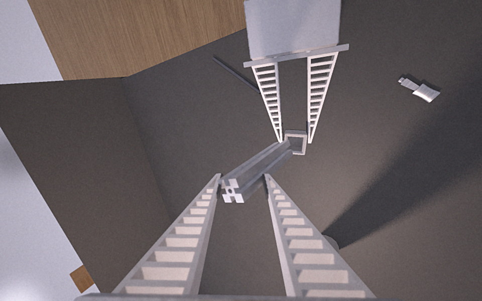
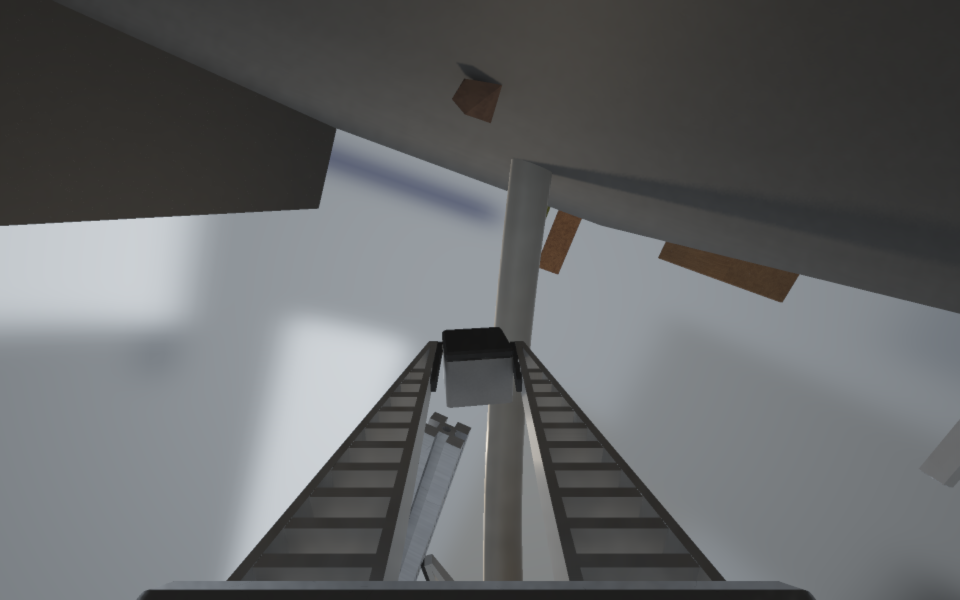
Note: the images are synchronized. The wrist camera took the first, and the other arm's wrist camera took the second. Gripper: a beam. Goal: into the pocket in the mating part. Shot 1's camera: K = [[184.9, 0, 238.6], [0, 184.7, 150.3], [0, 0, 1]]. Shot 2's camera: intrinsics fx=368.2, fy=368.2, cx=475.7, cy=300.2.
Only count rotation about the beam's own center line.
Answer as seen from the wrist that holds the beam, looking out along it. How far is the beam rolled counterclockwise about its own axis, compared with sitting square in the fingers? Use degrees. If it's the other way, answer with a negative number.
22.1
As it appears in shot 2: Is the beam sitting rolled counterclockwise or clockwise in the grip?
clockwise
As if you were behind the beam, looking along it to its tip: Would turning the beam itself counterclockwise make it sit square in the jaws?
no
